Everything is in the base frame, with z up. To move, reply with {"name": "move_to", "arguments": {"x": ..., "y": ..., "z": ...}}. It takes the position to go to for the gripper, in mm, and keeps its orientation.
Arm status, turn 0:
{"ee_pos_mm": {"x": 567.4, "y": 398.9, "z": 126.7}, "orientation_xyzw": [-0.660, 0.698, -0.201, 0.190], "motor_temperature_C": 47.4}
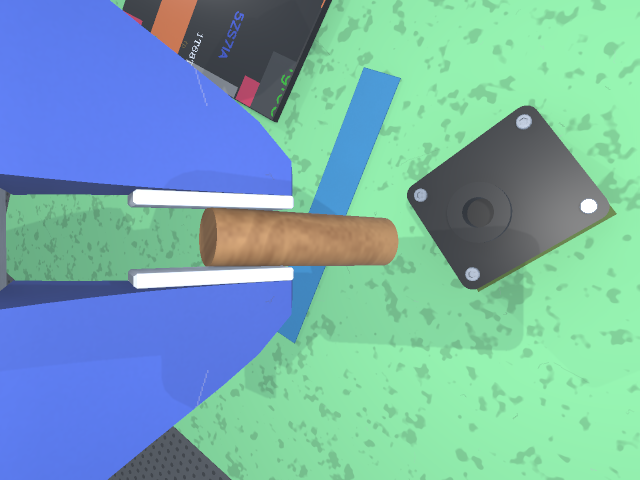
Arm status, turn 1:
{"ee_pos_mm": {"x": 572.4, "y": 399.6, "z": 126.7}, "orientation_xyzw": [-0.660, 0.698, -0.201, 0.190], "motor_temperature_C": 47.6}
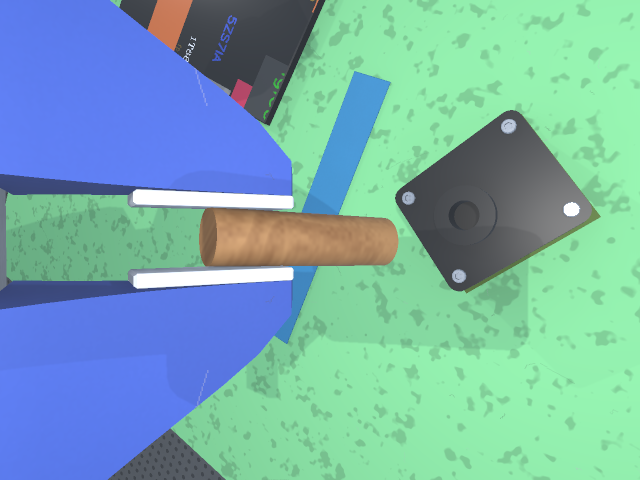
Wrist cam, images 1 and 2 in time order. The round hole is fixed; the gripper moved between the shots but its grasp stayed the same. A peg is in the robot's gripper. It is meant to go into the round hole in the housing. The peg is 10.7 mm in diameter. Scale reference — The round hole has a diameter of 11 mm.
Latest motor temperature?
47.6 C

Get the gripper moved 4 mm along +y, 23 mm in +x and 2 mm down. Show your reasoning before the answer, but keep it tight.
Now at {"x": 572.4, "y": 399.6, "z": 126.7}
Move by {"x": 23.0, "y": 4.0, "z": -2.0}
x: 572.4 + 23.0 = 595.4
y: 399.6 + 4.0 = 403.6
z: 126.7 - 2.0 = 124.7
So: {"name": "move_to", "arguments": {"x": 595.4, "y": 403.6, "z": 124.7}}

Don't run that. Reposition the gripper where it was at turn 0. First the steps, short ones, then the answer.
Now at {"x": 572.4, "y": 399.6, "z": 126.7}
Move by {"x": -5.0, "y": -0.7, "z": 0.0}
x: 572.4 - 5.0 = 567.4
y: 399.6 - 0.7 = 398.9
z: 126.7 + 0.0 = 126.7
So: {"name": "move_to", "arguments": {"x": 567.4, "y": 398.9, "z": 126.7}}
